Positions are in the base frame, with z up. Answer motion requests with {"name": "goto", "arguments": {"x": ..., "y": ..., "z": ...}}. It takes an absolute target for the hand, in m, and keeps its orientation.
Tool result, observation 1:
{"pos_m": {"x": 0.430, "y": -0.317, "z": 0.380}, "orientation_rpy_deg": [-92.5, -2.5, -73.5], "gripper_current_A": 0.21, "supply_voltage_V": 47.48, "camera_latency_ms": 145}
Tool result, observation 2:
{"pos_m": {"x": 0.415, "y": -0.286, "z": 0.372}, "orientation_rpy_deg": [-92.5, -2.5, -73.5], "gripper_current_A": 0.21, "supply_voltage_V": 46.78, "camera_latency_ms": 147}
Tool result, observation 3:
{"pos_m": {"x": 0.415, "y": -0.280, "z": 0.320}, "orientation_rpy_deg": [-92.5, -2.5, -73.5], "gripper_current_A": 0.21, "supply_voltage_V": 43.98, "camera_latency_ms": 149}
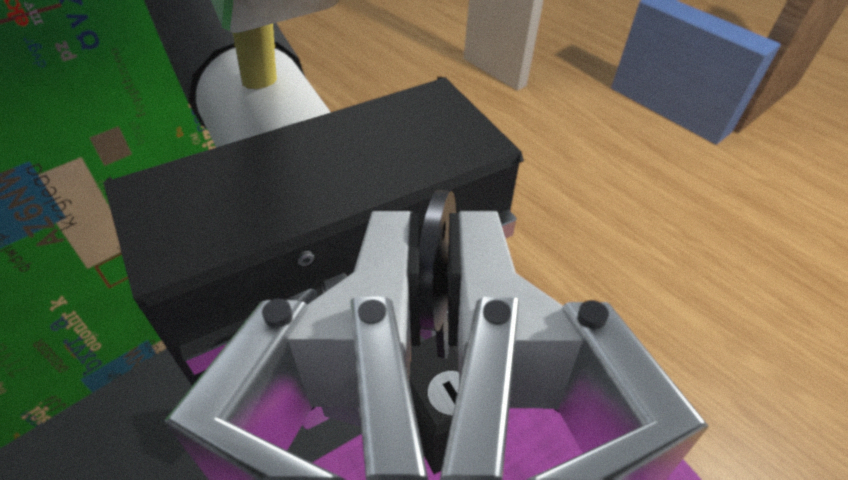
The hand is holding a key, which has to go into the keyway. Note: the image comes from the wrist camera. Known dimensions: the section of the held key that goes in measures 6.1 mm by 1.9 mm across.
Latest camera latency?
149 ms
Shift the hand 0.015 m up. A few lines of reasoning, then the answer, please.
Now at {"x": 0.415, "y": -0.280, "z": 0.320}
Move by {"x": 0.000, "y": 0.000, "z": 0.015}
x: 0.415 + 0.000 = 0.415
y: -0.280 + 0.000 = -0.280
z: 0.320 + 0.015 = 0.335
Answer: {"name": "goto", "arguments": {"x": 0.415, "y": -0.280, "z": 0.335}}
